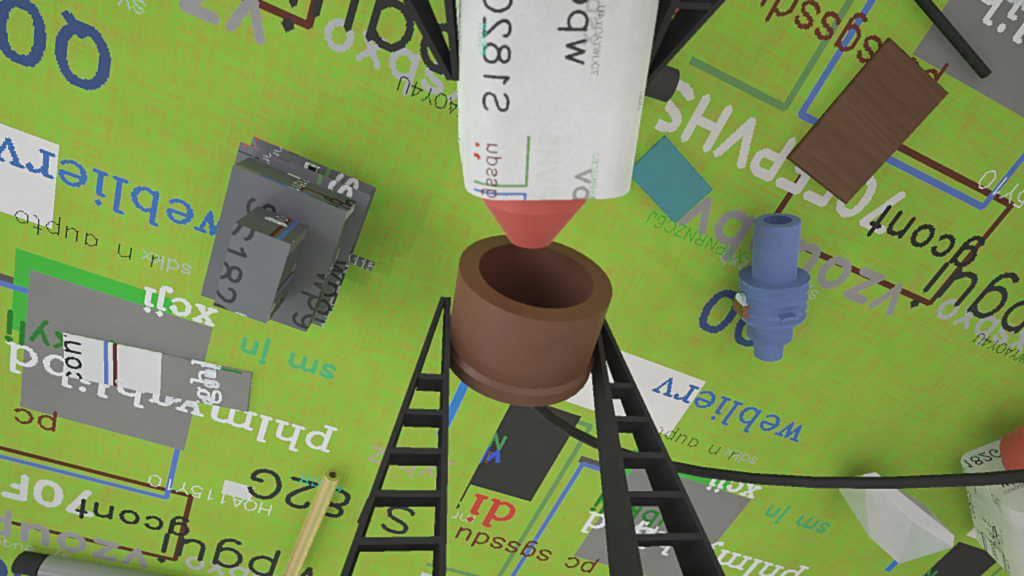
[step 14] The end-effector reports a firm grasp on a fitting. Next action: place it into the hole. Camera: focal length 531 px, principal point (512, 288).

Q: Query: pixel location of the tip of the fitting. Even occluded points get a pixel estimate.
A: (530, 238)
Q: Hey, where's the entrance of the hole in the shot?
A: (536, 273)
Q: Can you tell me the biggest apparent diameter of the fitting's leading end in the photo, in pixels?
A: 42 px
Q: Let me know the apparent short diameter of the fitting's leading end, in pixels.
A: 18 px
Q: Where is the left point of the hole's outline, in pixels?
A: (479, 259)
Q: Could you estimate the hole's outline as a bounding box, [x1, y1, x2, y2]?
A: [478, 243, 593, 308]
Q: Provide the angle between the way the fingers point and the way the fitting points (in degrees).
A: 41 degrees
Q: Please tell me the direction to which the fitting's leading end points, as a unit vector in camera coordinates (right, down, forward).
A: [-0.03, 0.86, 0.51]
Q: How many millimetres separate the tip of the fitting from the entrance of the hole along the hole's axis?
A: 8.4 mm
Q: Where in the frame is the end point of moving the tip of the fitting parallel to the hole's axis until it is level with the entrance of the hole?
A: (524, 262)
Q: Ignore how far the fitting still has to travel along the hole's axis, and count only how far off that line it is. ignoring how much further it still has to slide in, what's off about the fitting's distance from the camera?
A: it's too far
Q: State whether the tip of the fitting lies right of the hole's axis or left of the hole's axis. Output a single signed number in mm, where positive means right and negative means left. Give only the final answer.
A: -4.2
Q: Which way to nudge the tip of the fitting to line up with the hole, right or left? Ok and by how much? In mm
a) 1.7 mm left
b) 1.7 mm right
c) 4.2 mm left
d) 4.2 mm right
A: d
